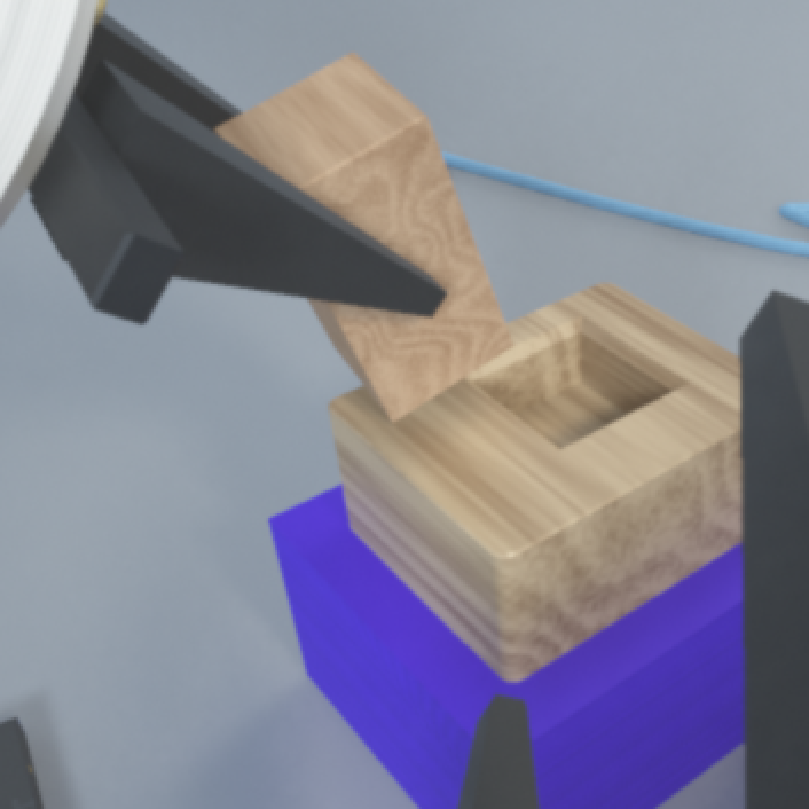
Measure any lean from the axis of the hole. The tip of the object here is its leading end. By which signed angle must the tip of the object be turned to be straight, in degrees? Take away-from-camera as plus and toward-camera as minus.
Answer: -12°

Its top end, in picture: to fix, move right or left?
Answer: right

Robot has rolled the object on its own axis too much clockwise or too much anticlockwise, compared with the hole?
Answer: clockwise

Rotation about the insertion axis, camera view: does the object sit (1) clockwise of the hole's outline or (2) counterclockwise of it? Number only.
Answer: 1

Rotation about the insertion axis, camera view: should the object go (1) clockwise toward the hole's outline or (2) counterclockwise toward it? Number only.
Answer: 2

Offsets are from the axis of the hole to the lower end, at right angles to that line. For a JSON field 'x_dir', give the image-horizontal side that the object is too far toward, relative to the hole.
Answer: left

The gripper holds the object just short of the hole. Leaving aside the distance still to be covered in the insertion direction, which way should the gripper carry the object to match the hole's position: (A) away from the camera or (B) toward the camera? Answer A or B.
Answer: B

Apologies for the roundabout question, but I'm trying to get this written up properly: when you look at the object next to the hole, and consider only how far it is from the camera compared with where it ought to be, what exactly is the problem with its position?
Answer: It's too far from the camera

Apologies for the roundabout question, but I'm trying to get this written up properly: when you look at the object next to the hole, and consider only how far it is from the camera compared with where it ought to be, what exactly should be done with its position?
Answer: Move it closer to the camera
